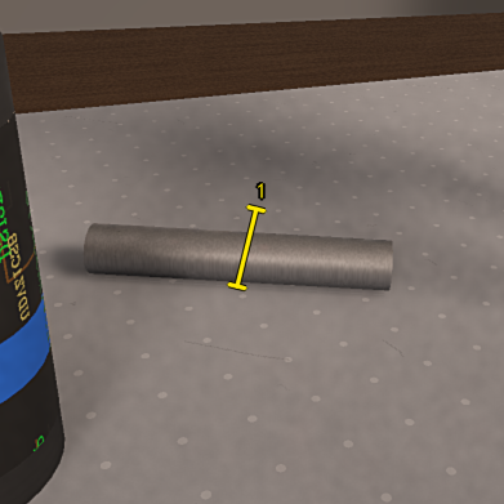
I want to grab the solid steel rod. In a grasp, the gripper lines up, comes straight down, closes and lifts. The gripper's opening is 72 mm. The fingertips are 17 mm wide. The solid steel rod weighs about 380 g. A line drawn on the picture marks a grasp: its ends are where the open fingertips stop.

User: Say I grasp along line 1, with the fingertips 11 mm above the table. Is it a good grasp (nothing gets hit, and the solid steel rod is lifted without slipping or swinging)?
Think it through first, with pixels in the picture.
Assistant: Open fingertips: (256, 209) and (237, 286)
Way in: clear.
The fingers overlap it by 11 mm from their tips.
Width at the pads: 21 mm
Once gripped, the pads press on it about 5° from head-on.
Weight: about 380 g
Center of mass: (241, 256), 1 mm horizontally from the middle of where it's gripped
The pads can hold that.
Answer: Yes.
